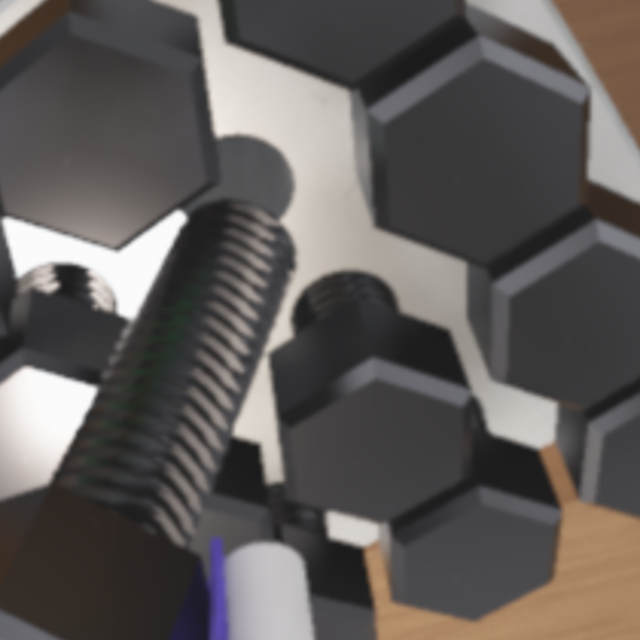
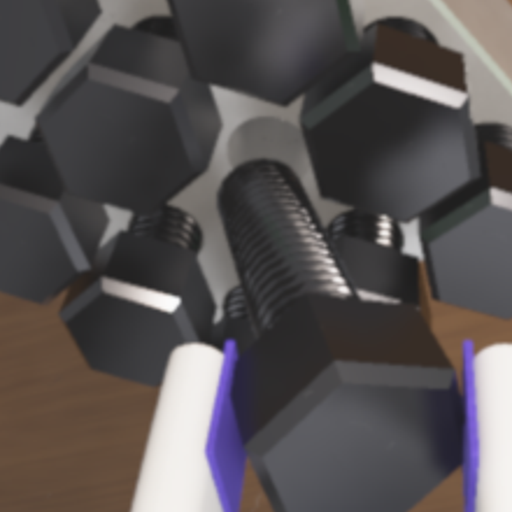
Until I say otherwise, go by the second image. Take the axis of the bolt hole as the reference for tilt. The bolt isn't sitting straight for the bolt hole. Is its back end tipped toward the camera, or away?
Toward
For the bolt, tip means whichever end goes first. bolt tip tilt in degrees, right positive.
-16
